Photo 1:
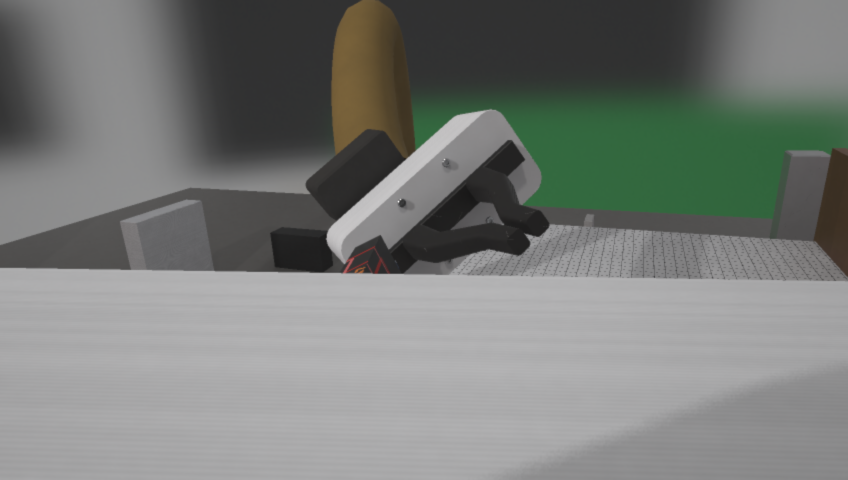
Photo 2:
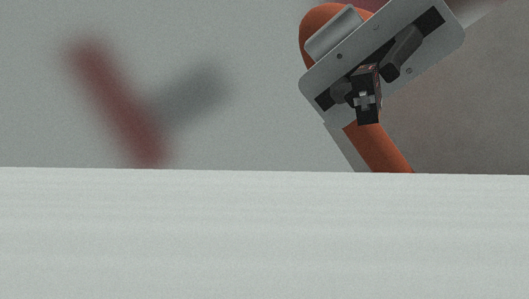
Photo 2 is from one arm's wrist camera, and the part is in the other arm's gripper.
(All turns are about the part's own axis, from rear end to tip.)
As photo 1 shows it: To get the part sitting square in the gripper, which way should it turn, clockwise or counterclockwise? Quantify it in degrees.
Clockwise, 28°
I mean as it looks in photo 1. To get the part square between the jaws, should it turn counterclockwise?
No
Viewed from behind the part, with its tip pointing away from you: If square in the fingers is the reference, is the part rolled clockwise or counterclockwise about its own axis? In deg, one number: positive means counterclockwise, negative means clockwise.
+28
